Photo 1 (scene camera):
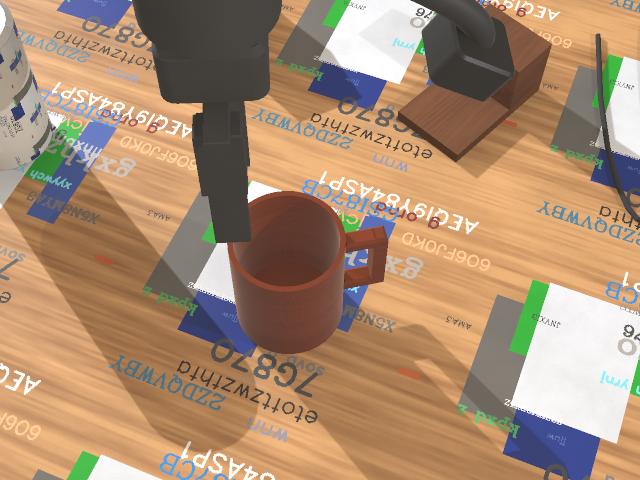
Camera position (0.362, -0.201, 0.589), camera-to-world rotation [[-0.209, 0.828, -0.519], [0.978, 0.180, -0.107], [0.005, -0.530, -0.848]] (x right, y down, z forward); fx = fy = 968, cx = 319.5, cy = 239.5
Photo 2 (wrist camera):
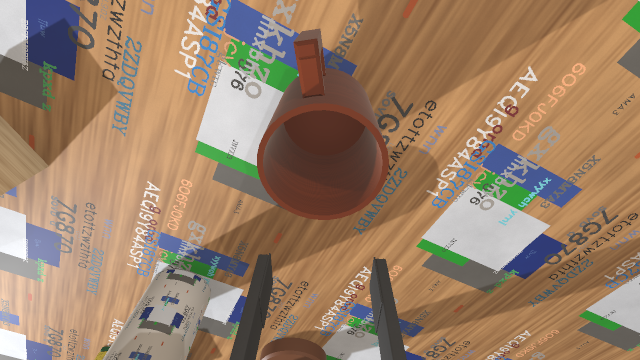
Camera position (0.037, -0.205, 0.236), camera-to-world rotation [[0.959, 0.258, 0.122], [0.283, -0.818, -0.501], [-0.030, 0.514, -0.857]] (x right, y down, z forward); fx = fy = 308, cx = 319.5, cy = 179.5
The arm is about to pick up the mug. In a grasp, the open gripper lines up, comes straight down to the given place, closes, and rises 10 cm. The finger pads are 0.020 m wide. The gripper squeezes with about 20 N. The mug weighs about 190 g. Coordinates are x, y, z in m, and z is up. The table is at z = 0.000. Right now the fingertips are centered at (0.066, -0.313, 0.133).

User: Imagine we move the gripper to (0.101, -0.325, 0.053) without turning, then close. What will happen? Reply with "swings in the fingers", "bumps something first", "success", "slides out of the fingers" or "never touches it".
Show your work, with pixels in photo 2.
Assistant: Open fingertips: (332, 207) and (396, 209)
Their height above the table: 0.053 m
Way in: clear.
Between the pads: nothing. They close 0.005 m to the side of it.
Answer: never touches it

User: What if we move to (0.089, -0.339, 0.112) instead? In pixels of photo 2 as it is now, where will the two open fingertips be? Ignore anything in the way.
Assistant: (306, 279) and (387, 282)

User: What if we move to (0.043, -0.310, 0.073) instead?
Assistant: (251, 184) and (326, 187)

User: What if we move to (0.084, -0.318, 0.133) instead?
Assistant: (305, 283) and (401, 287)

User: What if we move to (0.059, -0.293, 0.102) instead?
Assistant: (276, 196) and (365, 199)

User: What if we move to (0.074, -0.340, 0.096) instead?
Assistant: (284, 255) and (359, 257)

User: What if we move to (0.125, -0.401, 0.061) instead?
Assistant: (331, 290) and (387, 292)
